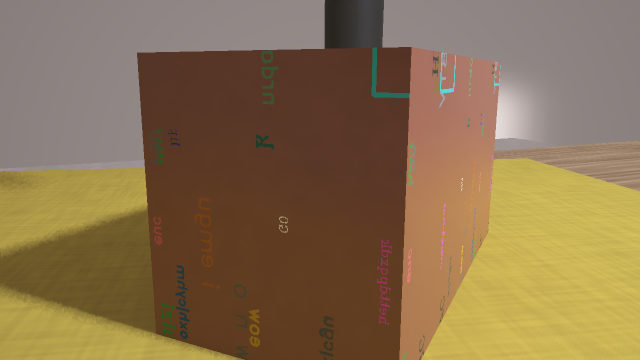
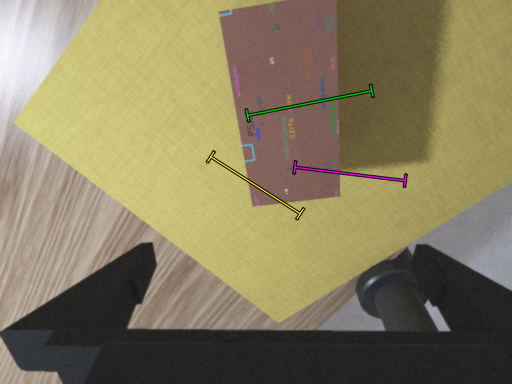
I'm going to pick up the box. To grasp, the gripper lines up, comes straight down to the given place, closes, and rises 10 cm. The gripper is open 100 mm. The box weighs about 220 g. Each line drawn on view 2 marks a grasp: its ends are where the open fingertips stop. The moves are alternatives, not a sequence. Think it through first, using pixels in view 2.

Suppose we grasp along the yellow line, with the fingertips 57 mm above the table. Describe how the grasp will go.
Open fingertips: (210, 156) and (300, 213)
Way in: clear.
The fingers overlap it by 24 mm from their tips.
They meet a corner or a slope.
That's too steep for friction to hold.
Answer: It slips out as the fingers close.

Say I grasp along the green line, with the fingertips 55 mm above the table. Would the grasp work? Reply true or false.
Open fingertips: (247, 115) and (371, 90)
Way in: a finger hits the box at (247, 132).
Answer: false
